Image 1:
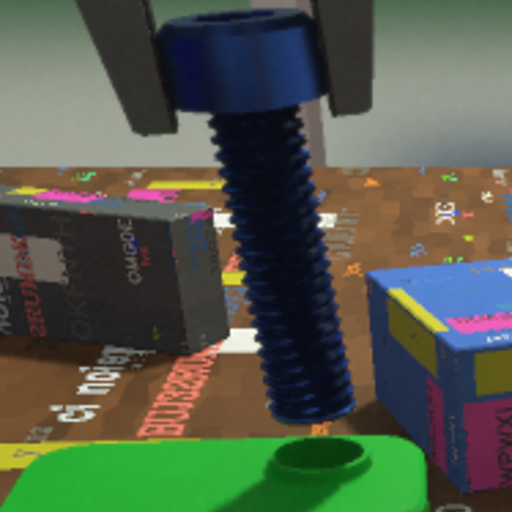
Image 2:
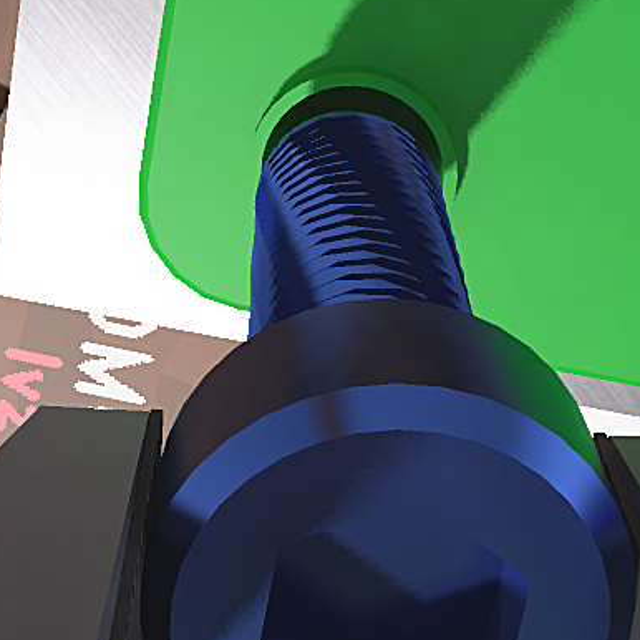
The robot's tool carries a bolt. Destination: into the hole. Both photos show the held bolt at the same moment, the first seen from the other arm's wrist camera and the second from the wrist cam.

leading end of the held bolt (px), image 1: [314, 411]
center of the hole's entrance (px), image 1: [318, 452]
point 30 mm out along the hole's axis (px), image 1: [300, 292]
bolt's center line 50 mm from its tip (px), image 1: [255, 123]
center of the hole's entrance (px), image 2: [352, 174]
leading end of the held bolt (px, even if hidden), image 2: [347, 195]
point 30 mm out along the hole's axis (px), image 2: [332, 298]
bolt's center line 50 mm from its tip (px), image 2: [376, 471]
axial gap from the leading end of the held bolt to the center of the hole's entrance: 8 mm
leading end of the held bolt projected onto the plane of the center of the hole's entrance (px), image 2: [352, 165]
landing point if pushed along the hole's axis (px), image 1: [319, 454]
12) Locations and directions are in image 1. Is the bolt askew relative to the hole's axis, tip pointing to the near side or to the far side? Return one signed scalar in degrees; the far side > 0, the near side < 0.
0.3
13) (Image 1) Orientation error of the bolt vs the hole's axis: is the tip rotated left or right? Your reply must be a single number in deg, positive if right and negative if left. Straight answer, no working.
4.9
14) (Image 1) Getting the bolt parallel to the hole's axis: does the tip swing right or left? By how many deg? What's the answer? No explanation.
left, 4.9 degrees
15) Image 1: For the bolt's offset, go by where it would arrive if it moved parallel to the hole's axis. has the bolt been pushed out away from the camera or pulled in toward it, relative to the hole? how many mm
pulled in toward the camera, 1 mm
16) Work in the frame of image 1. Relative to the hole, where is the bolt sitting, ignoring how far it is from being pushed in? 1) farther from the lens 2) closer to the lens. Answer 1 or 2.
2
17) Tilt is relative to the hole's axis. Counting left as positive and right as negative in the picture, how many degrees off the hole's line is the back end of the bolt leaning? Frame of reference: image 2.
-4.9°
